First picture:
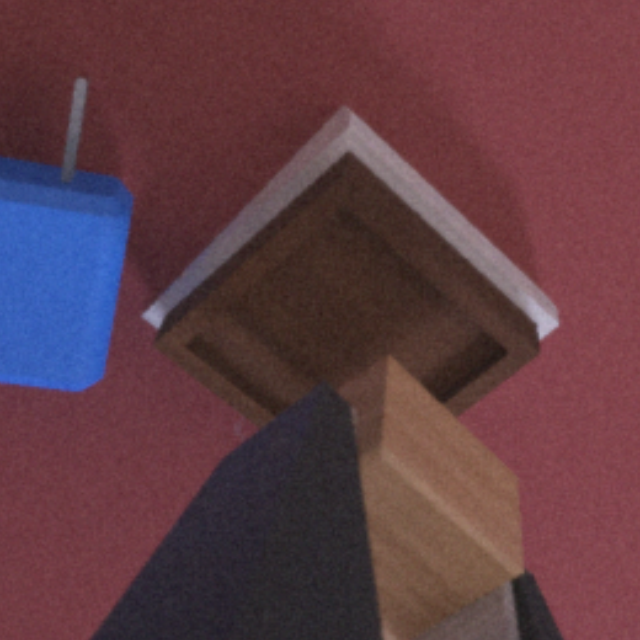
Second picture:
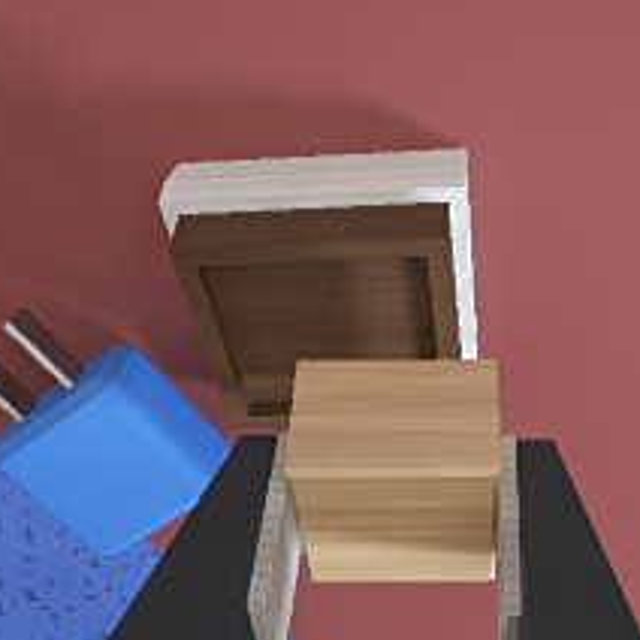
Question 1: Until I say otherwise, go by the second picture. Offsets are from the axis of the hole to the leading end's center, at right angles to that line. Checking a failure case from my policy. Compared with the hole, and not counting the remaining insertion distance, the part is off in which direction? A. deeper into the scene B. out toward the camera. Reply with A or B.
A

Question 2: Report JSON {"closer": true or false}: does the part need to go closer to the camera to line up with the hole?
{"closer": true}

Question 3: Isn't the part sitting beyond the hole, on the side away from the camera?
Yes

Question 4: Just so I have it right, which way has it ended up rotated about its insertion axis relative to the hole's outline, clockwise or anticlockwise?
Clockwise

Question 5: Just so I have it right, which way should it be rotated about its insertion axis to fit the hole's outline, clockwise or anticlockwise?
Anticlockwise

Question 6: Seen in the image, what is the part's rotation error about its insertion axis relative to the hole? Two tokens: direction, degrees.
clockwise 4

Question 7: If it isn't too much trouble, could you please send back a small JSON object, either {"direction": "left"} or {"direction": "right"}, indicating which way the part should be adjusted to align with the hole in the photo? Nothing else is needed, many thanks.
{"direction": "left"}

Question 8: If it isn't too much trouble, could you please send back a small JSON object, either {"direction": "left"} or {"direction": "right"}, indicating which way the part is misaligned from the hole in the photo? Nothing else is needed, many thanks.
{"direction": "right"}

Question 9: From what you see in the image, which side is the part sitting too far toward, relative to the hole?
The right
